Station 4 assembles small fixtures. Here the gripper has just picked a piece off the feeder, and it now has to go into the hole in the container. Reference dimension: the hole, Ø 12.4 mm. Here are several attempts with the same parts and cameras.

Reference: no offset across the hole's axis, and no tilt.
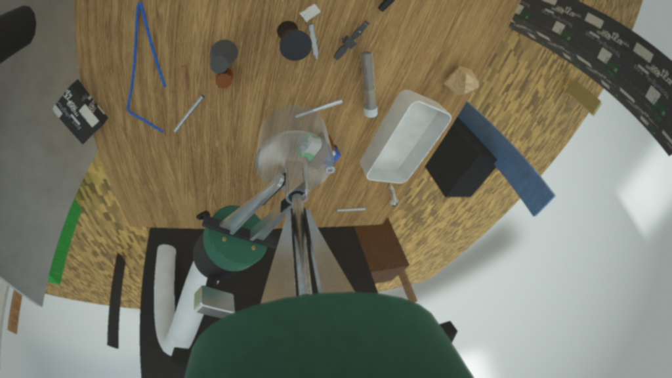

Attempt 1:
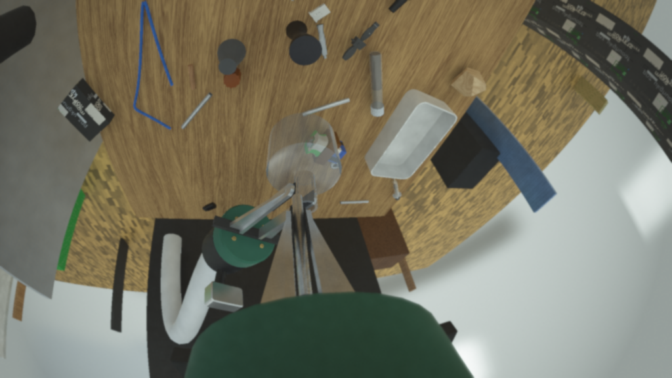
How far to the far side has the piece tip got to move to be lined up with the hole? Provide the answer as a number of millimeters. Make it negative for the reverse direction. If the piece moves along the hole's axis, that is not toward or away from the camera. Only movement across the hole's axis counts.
13.1
